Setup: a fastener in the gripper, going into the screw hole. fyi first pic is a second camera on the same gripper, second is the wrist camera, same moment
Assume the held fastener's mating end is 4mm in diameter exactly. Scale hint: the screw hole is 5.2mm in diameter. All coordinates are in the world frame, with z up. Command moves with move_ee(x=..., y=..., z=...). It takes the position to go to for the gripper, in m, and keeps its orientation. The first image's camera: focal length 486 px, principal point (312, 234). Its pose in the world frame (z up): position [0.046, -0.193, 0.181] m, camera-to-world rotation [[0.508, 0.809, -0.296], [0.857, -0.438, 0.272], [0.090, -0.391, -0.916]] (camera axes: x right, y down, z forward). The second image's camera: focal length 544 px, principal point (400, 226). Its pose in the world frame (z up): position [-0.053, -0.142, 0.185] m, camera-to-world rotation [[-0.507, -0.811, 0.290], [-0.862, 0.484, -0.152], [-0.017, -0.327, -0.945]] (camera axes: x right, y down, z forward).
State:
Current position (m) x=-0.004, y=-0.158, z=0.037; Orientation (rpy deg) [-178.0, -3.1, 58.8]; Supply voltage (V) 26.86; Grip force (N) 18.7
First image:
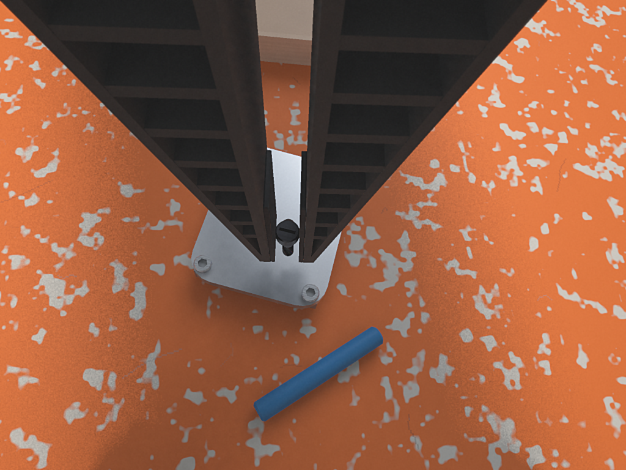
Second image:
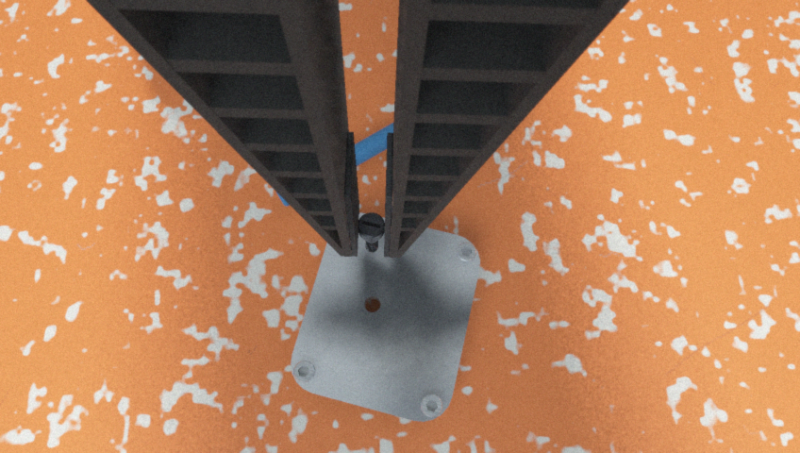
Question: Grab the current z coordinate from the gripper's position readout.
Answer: 0.037 m
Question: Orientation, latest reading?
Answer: [-178.0, -3.1, 58.8]
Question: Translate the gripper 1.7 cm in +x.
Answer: move_ee(x=0.013, y=-0.158, z=0.037)
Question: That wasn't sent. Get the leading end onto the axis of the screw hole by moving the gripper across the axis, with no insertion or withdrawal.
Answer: move_ee(x=-0.017, y=-0.150, z=0.037)
